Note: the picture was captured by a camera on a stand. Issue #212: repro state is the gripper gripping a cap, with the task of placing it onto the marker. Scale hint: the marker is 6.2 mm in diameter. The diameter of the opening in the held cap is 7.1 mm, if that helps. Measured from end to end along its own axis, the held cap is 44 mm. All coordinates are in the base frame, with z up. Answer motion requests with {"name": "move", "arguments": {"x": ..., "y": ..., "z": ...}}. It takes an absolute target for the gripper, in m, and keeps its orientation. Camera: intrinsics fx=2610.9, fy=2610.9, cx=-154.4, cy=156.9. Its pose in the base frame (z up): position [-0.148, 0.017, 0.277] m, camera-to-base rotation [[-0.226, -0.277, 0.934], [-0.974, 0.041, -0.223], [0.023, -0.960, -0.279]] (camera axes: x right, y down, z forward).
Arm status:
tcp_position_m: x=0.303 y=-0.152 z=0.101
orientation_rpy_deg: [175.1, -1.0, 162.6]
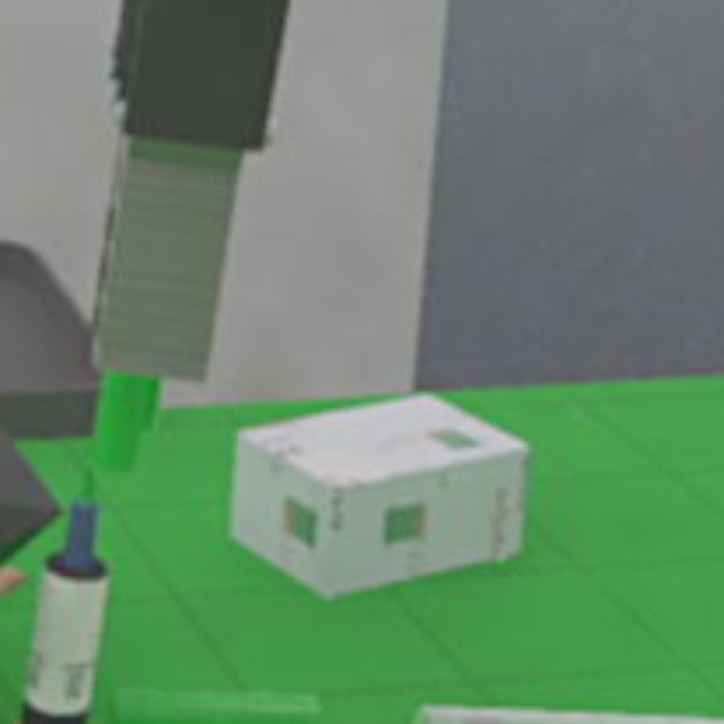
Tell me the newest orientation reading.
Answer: [175.1, -1.0, 162.6]
